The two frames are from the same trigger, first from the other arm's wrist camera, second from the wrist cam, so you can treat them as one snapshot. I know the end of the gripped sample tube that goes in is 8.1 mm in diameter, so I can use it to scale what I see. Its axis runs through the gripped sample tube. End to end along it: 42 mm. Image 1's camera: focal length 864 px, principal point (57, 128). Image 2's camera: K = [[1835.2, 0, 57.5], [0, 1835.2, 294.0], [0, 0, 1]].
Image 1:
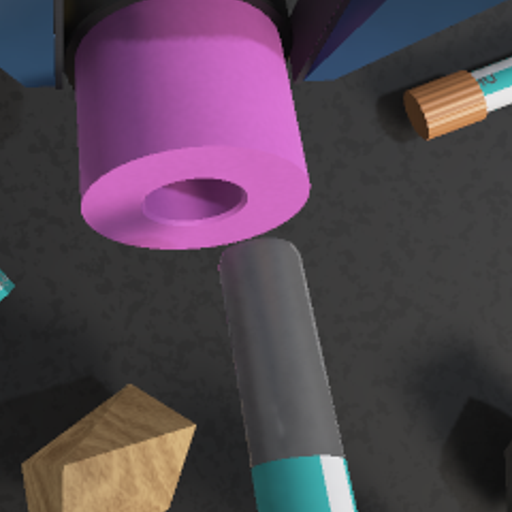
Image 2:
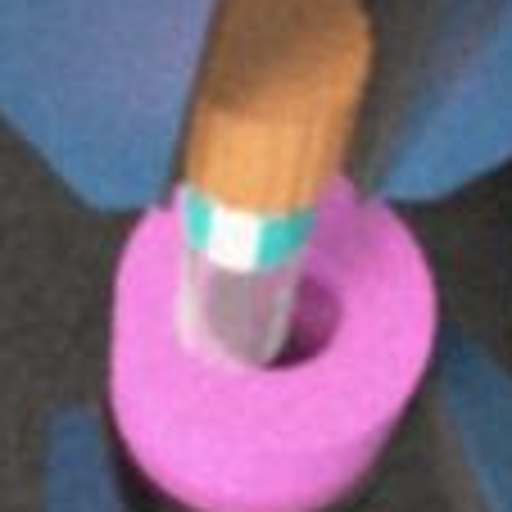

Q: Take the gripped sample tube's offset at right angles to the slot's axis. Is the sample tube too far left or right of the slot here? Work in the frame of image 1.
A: right
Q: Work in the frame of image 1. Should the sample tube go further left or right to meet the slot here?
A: left
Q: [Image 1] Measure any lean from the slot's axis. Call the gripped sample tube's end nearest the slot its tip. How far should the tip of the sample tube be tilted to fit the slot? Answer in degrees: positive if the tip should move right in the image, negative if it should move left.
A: +1.5°
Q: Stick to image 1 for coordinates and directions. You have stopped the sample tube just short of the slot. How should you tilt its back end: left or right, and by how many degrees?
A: Left, 1.5°
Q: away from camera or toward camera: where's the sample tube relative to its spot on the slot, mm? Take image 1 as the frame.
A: toward camera, 2.4 mm
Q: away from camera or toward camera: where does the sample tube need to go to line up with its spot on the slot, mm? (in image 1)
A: away from camera, 2.4 mm
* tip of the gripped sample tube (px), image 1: (257, 253)
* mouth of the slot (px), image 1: (194, 203)
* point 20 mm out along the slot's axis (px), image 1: (216, 389)
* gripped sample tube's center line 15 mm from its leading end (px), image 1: (286, 404)
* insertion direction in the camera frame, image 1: [-0.03, -0.85, 0.52]
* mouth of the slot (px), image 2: (274, 302)
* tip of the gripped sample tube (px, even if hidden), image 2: (231, 323)
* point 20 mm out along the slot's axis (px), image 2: (304, 193)
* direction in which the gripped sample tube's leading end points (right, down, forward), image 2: [0.03, 0.37, 0.93]
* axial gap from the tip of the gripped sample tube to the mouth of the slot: 7.5 mm
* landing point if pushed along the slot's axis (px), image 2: (223, 359)
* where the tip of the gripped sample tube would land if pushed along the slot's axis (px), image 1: (246, 186)
